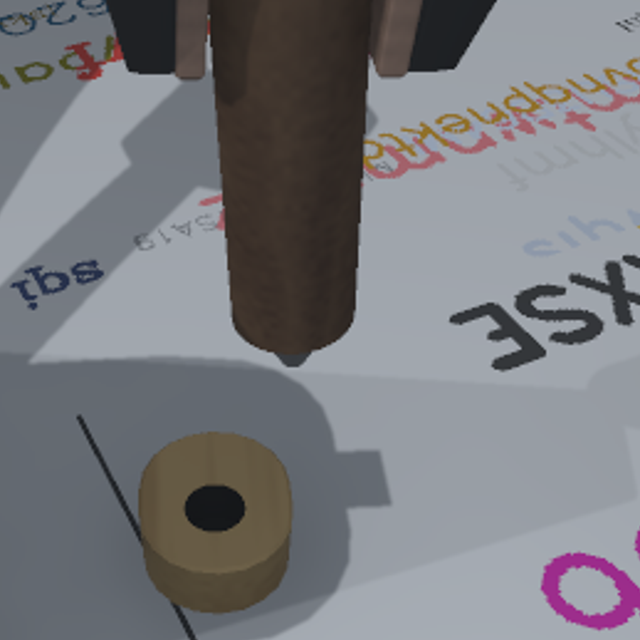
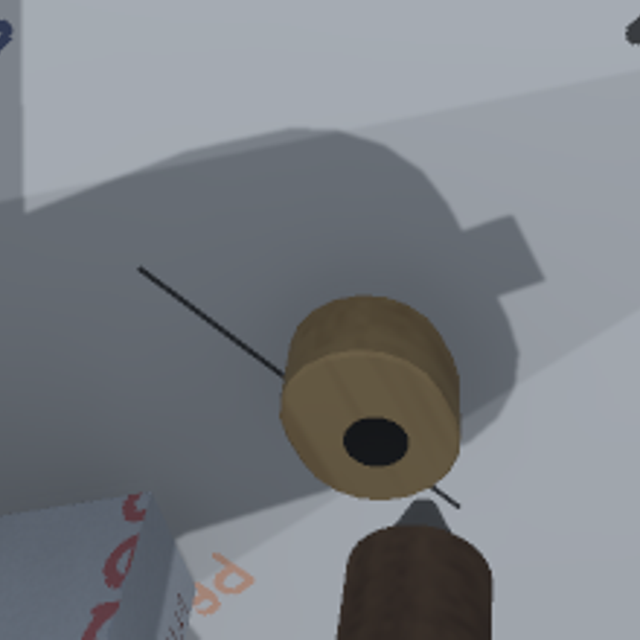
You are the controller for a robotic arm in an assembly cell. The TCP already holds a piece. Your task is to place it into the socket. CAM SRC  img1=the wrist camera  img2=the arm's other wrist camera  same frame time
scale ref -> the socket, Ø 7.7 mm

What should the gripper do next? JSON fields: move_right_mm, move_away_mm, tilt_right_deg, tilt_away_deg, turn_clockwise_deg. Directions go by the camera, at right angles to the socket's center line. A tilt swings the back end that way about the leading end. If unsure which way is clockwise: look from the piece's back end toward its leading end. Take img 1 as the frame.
{"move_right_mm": -8.8, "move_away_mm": -8.2, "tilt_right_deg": 4, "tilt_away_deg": 1, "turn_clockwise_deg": 0}
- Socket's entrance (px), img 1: [214, 507]
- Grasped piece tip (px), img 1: [293, 359]
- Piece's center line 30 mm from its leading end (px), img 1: [290, 112]
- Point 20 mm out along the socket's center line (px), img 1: [212, 393]
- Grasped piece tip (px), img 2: [424, 508]
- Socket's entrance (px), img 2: [375, 442]
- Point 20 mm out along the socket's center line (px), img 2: [365, 605]
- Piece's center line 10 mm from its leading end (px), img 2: [416, 607]
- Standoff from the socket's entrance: 18 mm
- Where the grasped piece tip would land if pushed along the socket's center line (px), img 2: [426, 372]
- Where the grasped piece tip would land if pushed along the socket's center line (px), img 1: [285, 460]
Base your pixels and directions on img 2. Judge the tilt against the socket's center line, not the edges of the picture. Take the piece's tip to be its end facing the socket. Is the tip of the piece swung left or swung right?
It's swung right.
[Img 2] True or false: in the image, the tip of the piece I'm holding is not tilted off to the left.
True
